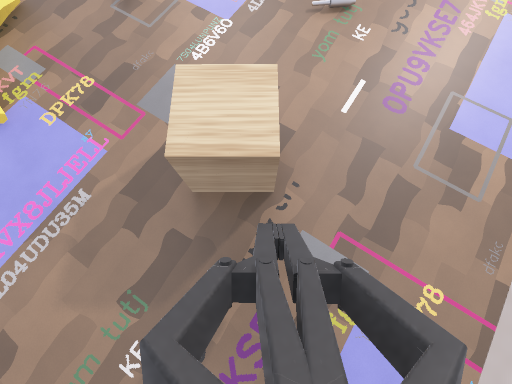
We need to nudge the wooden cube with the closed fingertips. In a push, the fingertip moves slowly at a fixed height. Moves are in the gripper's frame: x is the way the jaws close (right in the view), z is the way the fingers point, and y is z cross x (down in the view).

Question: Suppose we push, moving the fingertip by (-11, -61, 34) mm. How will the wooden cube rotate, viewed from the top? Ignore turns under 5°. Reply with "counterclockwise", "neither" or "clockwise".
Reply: counterclockwise

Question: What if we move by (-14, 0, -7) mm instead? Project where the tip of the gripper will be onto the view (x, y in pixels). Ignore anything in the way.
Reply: (251, 237)

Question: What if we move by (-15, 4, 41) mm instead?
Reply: (252, 218)

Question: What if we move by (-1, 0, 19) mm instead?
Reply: (273, 223)

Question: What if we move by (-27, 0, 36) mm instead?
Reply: (235, 215)

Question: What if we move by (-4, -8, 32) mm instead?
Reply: (267, 207)

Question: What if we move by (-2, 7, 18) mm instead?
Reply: (270, 233)
